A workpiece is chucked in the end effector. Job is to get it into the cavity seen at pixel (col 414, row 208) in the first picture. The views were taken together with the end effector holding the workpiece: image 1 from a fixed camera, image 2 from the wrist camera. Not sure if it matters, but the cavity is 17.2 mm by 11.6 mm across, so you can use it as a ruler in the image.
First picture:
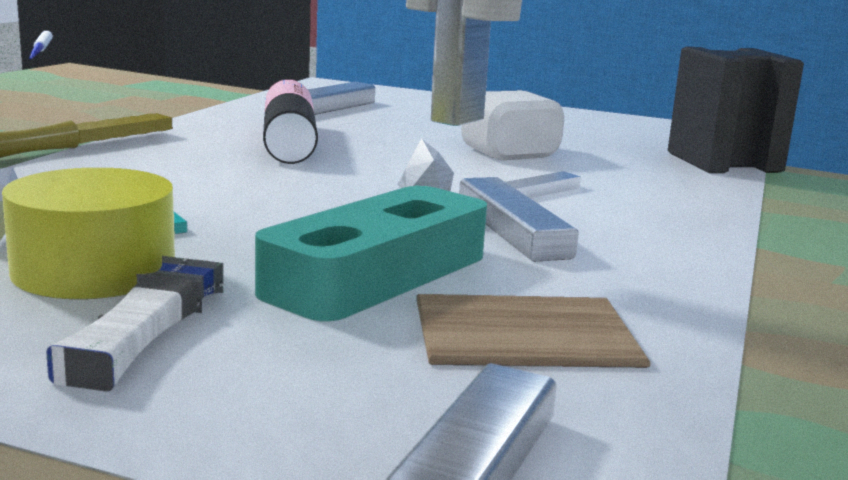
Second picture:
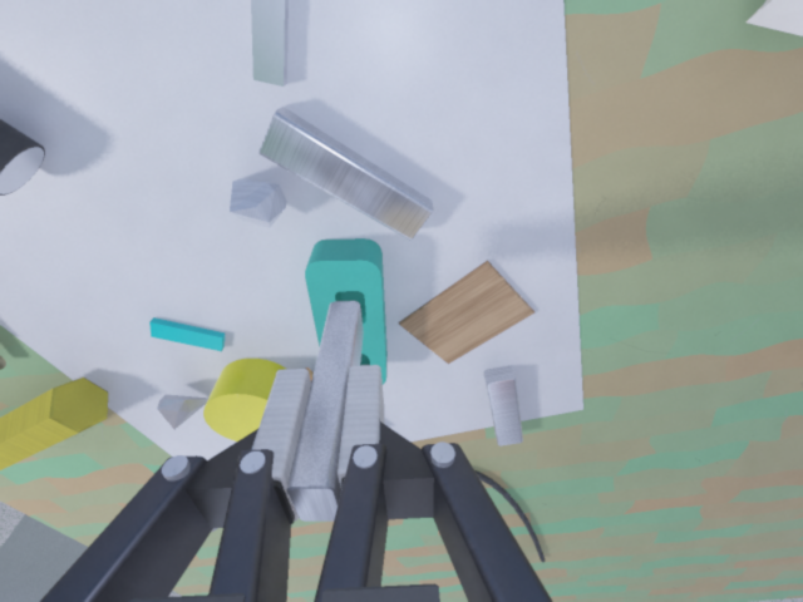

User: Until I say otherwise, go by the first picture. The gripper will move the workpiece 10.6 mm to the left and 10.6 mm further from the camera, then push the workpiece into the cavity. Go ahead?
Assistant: No. That move goes the wrong way. Shift the workpiece 10.6 mm to the left and 10.6 mm nearer to the camera. Then push it straight in.
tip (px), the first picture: (457, 120)
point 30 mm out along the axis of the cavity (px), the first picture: (420, 102)
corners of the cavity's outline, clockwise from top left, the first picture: (378, 210), (416, 198), (449, 207), (412, 219)
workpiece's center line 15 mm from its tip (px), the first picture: (460, 67)
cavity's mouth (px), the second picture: (351, 308)
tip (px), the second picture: (347, 319)
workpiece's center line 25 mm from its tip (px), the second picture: (337, 378)
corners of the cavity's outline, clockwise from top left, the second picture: (334, 291), (364, 291), (367, 324), (339, 324)
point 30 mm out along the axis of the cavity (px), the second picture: (342, 364)
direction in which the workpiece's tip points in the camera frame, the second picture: [0.00, -0.62, 0.79]
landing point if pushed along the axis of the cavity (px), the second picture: (353, 277)
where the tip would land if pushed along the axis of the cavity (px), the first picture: (452, 200)

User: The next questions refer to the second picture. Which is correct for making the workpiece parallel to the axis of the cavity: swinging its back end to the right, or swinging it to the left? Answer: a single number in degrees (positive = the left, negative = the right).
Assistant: 0

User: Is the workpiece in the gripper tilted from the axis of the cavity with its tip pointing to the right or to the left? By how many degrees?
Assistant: 0 deg
